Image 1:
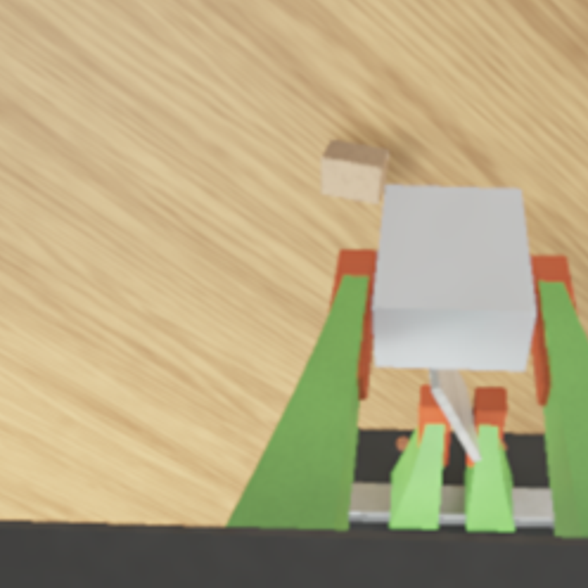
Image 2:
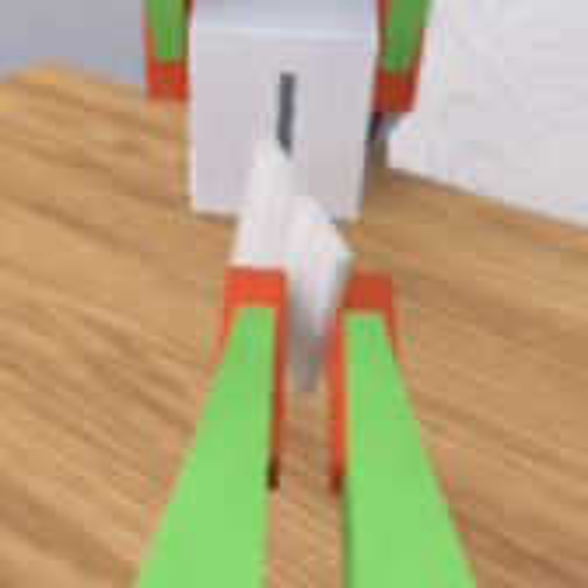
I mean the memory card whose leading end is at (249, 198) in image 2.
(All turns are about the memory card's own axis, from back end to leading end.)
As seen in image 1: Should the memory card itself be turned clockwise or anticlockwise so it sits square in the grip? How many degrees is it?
clockwise, 8°

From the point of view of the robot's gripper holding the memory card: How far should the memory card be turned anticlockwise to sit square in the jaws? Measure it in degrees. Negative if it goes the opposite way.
8

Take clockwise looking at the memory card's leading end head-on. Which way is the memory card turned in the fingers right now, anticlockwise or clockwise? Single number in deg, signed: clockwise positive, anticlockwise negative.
-8

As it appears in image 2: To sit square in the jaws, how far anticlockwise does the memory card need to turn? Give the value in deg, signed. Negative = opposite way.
8
